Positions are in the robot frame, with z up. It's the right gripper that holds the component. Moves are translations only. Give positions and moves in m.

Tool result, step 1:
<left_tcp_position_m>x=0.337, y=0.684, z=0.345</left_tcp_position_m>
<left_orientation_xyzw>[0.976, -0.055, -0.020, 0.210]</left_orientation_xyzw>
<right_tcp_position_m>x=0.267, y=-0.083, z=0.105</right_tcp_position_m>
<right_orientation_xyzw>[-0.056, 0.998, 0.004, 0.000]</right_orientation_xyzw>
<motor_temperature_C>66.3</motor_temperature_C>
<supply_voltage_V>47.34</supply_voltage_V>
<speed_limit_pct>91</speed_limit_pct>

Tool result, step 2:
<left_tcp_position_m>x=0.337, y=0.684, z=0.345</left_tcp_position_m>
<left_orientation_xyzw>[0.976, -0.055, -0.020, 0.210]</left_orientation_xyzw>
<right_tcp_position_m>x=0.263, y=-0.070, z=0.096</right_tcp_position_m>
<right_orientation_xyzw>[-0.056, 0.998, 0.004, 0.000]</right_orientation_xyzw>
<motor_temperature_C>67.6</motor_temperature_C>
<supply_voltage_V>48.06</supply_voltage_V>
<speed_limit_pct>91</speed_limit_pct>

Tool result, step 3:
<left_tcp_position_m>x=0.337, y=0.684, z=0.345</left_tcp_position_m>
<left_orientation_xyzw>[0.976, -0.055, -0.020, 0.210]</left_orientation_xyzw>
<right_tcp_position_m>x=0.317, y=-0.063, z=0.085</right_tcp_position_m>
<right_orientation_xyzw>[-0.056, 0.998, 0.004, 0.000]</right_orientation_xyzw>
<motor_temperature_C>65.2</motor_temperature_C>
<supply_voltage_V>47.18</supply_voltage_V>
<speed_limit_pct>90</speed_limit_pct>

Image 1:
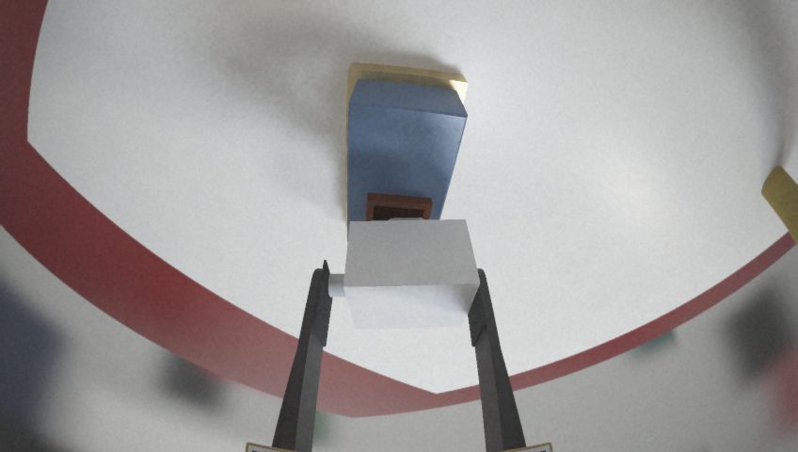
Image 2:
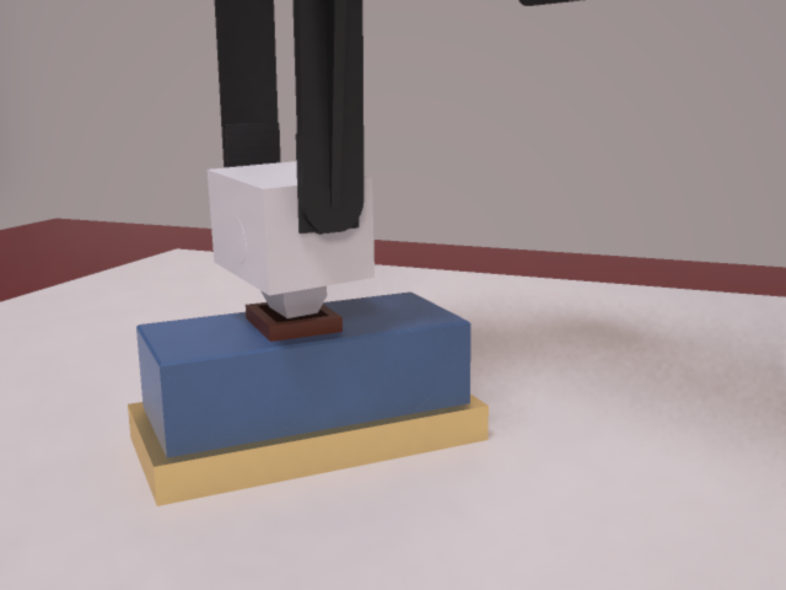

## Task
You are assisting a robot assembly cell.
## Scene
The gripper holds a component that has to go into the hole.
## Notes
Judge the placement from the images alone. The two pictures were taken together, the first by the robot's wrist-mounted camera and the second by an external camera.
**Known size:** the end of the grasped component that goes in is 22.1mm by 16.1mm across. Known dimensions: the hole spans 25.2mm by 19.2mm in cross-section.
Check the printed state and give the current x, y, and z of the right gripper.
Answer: x=0.317, y=-0.063, z=0.085

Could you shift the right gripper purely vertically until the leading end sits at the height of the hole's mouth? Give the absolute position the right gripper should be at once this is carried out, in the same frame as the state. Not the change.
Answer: x=0.317, y=-0.063, z=0.083
